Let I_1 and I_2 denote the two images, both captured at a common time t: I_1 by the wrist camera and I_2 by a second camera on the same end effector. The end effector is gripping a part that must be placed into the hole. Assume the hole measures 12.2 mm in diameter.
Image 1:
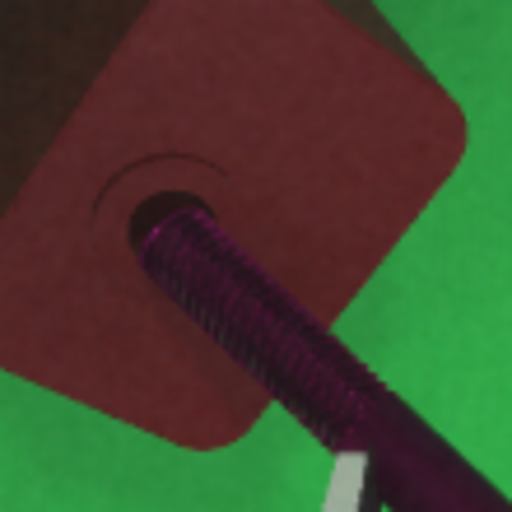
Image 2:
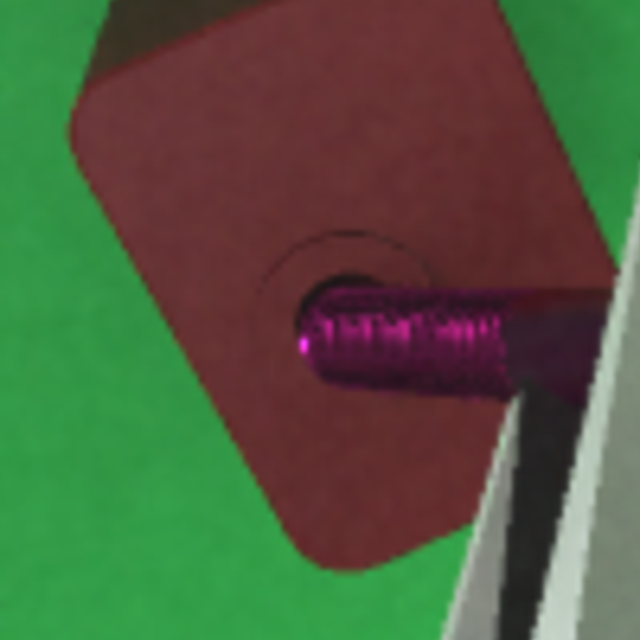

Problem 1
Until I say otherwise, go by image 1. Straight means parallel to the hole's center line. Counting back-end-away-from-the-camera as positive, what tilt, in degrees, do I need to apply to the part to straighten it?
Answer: -27 degrees

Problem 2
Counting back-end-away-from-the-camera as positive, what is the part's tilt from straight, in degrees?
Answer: 27 degrees

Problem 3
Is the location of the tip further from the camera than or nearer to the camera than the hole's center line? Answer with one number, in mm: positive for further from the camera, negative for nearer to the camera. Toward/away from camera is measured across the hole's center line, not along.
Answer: -0.7

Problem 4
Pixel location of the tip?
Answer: (171, 240)

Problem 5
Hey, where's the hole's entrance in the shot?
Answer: (173, 231)

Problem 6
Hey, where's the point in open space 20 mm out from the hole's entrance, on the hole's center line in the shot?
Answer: (208, 307)

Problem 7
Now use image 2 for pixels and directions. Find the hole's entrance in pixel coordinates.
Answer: (349, 323)

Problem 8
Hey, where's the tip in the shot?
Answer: (344, 337)

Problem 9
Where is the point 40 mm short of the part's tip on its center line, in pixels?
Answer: (555, 346)

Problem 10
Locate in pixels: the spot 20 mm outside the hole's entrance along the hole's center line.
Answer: (358, 385)

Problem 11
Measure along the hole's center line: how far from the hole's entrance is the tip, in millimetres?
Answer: 3.1 mm

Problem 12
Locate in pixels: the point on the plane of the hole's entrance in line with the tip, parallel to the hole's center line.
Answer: (342, 328)

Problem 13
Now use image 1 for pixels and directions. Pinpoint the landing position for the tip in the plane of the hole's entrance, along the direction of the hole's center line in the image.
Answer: (166, 228)

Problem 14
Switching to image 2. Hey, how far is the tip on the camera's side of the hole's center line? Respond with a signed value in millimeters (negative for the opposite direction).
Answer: -0.5
